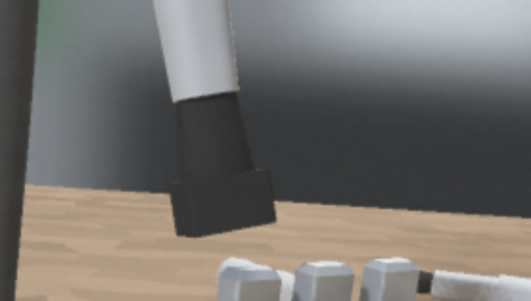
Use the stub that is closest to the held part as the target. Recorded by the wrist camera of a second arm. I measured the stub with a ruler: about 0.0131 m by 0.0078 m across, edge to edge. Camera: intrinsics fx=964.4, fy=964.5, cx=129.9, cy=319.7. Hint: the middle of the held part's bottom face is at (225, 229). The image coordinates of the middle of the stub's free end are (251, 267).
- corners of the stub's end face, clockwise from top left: (226, 266), (262, 264), (277, 269), (240, 271)
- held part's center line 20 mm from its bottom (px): (212, 138)
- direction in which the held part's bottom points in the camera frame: [0.17, 0.97, 0.16]
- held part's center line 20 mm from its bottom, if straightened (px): (235, 138)
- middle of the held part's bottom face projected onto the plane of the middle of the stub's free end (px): (222, 265)
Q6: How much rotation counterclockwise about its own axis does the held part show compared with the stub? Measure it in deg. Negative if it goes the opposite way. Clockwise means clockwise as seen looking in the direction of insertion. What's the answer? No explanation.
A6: -17
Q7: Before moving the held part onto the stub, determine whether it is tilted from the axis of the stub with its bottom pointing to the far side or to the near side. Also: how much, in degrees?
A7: 3° to the near side
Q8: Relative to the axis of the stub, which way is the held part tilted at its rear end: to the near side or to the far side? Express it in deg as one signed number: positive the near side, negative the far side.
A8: -3
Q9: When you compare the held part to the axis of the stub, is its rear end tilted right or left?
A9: left
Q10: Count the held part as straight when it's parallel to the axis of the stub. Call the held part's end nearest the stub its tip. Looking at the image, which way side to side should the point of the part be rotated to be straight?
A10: Left
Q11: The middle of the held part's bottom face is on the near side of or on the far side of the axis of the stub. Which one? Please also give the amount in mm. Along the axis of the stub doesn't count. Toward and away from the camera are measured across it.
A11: Unclear from this view: probably between 4.0 mm to the near side and 6.0 mm to the far side. A closer look or another angle would help.
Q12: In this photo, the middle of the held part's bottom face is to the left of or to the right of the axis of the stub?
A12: left
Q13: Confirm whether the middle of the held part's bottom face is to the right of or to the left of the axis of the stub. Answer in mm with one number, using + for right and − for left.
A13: -6.6
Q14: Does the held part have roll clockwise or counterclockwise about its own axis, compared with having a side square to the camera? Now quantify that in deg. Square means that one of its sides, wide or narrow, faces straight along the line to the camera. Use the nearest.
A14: 20° counterclockwise
